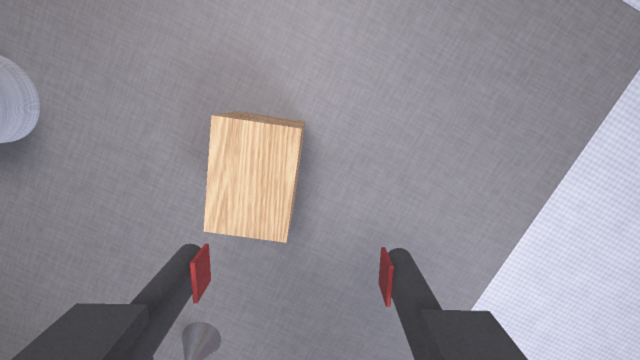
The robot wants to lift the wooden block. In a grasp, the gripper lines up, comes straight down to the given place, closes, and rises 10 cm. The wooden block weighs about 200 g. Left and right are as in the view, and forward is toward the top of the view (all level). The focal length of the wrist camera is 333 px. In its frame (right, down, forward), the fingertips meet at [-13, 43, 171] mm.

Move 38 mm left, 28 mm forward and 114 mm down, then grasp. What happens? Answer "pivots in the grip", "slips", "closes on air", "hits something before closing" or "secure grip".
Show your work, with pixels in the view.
Open fingertips: [204, 164] and [310, 166]
Their height above the table: 21 mm
Way in: clear.
The fingers overlap it by 46 mm from their tips.
Width at the pads: 62 mm
Once gripped, the pads press on it about 5° from head-on.
Weight: about 200 g
Center of mass: [259, 171], 2 mm horizontally from the middle of where it's gripped
The pads can hold that.
Answer: secure grip

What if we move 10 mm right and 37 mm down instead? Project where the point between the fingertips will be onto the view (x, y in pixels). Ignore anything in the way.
[315, 234]

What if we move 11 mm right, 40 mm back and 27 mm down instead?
[316, 300]

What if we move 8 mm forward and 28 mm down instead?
[298, 227]

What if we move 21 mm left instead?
[254, 263]

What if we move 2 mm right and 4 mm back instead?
[299, 269]

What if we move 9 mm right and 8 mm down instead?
[313, 256]

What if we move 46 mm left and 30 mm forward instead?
[201, 208]

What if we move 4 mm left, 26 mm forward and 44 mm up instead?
[274, 259]
